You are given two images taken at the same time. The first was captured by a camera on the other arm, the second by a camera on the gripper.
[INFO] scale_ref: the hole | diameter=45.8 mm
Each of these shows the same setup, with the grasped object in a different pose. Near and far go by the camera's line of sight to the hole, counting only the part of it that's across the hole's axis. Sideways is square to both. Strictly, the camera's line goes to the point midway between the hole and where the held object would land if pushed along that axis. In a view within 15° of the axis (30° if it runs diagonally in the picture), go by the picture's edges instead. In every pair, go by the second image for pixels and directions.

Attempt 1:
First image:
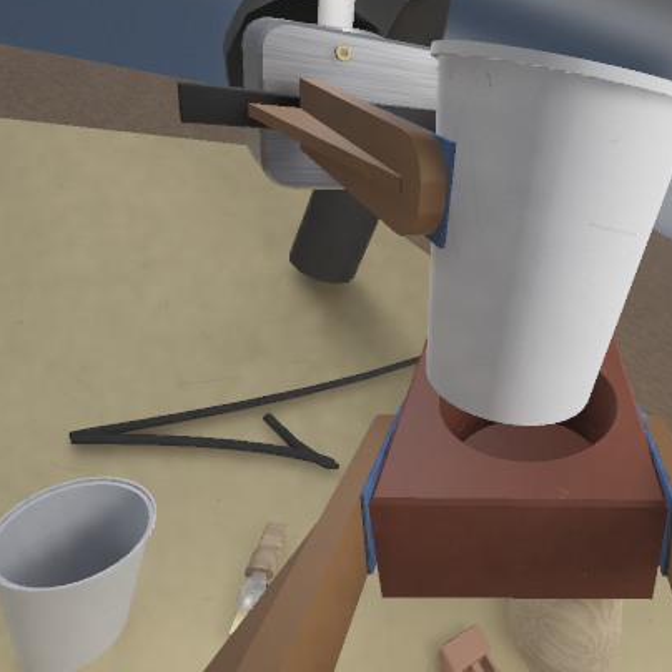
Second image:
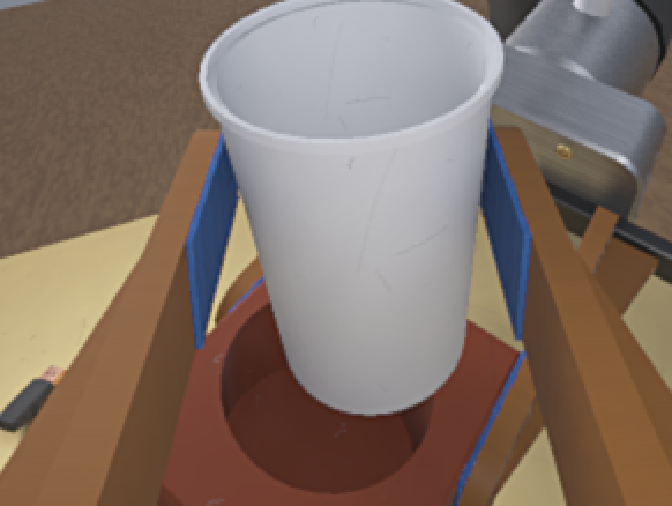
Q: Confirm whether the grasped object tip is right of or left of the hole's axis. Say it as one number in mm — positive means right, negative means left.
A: 7.7

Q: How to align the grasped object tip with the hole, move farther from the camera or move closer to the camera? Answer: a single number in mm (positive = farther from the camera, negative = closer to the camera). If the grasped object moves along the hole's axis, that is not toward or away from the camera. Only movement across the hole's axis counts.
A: -4.7

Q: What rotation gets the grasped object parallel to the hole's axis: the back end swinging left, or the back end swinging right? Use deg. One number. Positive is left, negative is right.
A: -11

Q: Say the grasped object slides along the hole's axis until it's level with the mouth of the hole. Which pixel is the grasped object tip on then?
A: [367, 363]

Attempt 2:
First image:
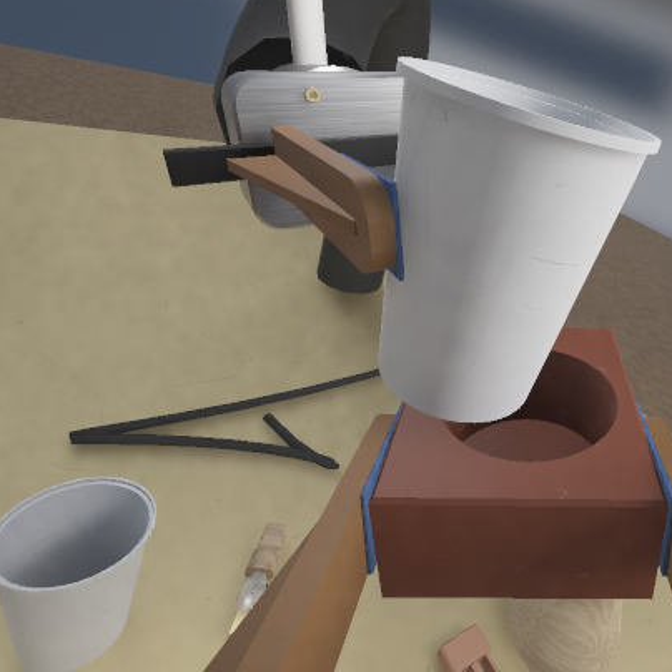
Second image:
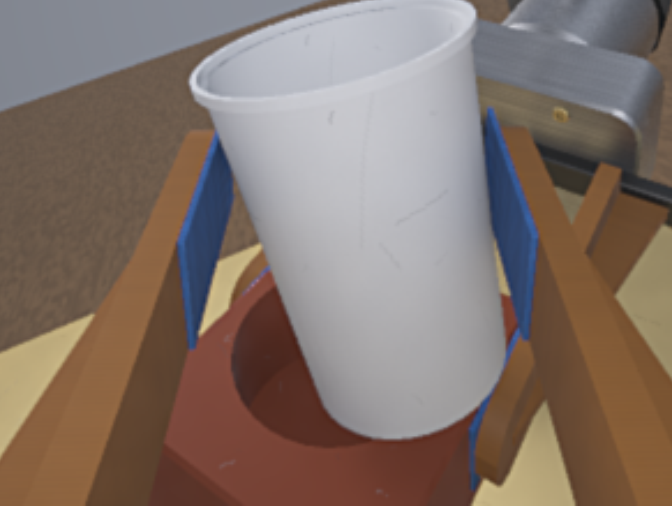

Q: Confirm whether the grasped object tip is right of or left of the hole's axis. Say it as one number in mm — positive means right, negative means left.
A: 15.3

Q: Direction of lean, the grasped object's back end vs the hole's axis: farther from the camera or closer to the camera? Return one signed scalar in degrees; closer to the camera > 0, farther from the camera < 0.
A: -9

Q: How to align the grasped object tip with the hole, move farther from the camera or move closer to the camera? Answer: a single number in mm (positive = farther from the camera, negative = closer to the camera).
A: 10.2

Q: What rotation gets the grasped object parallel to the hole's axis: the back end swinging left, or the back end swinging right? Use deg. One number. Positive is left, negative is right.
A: -13

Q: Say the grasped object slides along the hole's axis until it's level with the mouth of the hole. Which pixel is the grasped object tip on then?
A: [410, 385]

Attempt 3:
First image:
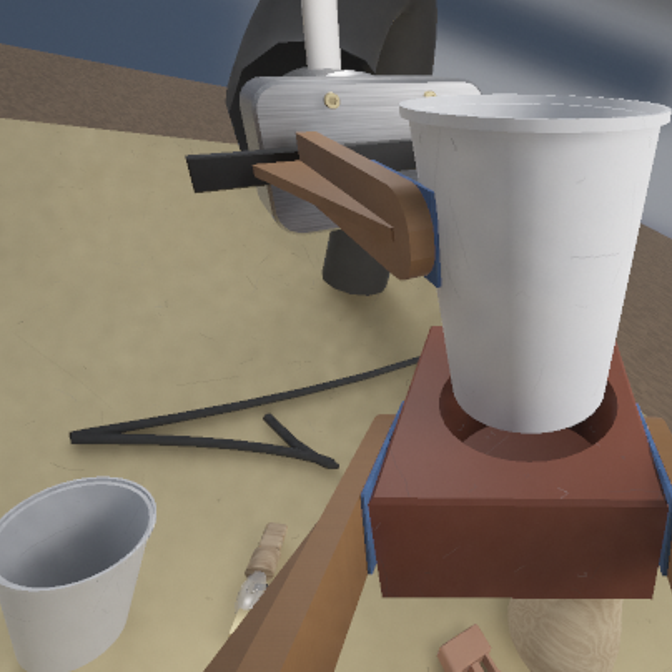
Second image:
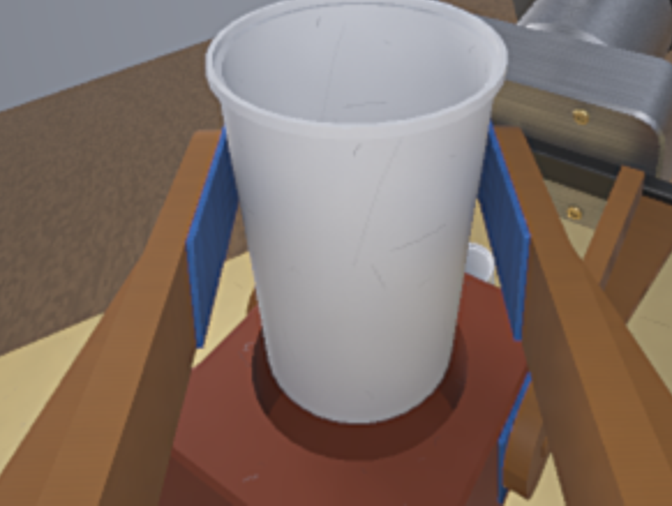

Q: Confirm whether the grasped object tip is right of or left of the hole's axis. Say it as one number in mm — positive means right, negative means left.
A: 0.0

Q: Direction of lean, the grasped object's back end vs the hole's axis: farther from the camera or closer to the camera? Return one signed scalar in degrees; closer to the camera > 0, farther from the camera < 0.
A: 0

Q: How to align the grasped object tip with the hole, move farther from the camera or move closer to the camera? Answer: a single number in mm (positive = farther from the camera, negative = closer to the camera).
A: 0.0

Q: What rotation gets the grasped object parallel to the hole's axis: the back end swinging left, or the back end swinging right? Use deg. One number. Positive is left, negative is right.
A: 0

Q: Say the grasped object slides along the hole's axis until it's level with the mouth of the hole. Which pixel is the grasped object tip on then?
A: [360, 352]

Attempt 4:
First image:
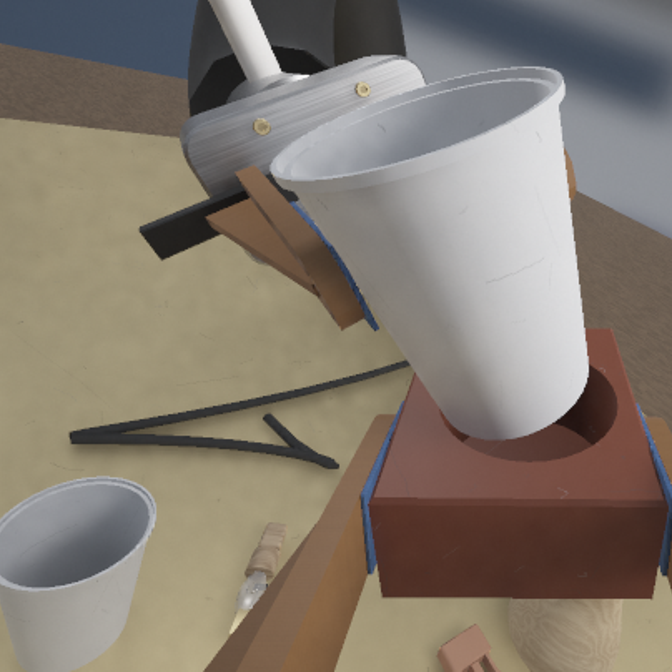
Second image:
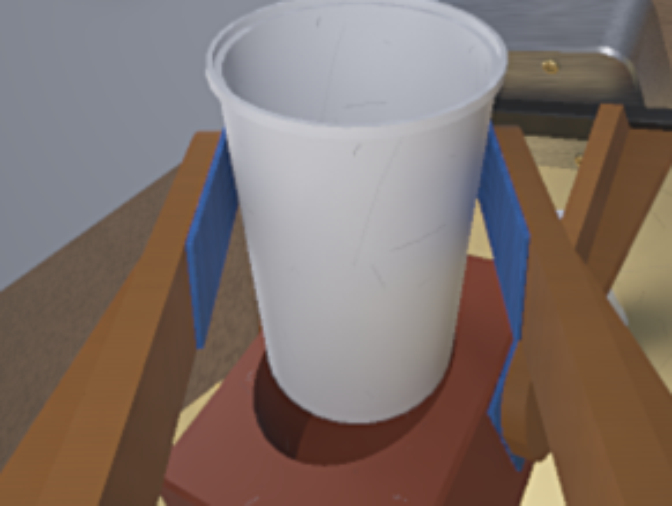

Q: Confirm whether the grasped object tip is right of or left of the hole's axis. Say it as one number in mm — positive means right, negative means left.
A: 2.9

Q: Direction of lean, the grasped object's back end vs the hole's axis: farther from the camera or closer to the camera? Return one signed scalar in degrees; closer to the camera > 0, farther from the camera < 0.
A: 6

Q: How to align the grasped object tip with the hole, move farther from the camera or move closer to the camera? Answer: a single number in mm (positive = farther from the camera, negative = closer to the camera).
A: 2.8

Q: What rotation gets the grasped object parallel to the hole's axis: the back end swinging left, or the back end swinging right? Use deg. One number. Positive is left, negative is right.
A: 16

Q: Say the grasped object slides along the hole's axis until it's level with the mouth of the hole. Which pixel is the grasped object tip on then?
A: [369, 358]
